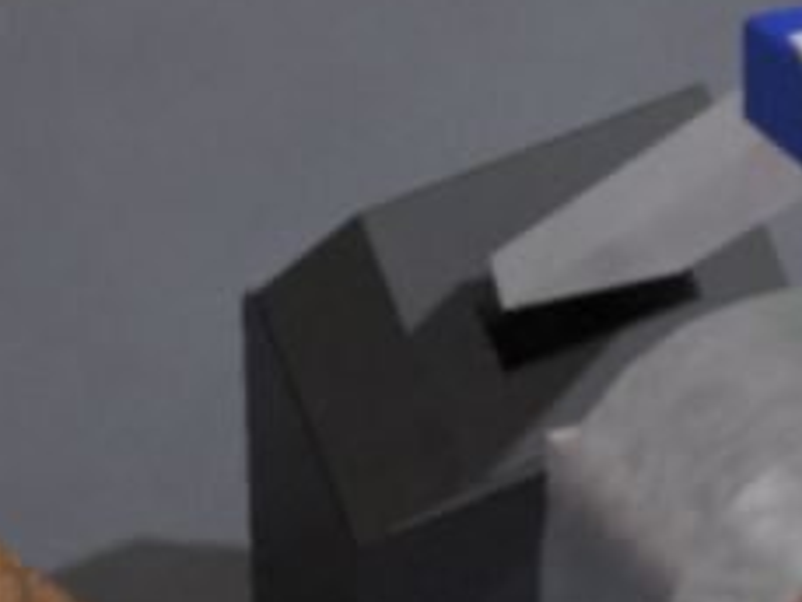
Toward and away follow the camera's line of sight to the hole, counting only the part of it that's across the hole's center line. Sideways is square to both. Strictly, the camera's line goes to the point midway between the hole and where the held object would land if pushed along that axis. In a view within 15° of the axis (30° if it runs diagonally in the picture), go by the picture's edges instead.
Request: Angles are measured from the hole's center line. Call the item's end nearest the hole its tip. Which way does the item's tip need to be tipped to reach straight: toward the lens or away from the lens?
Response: Away from the lens, by 7°.
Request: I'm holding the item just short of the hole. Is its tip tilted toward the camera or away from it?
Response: Toward the camera.
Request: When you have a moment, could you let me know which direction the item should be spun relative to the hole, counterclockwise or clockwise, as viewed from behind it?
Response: Counterclockwise
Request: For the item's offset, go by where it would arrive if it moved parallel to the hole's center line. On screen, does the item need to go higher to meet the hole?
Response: No
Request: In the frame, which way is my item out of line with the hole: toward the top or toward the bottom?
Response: top
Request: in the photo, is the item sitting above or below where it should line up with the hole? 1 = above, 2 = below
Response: 1
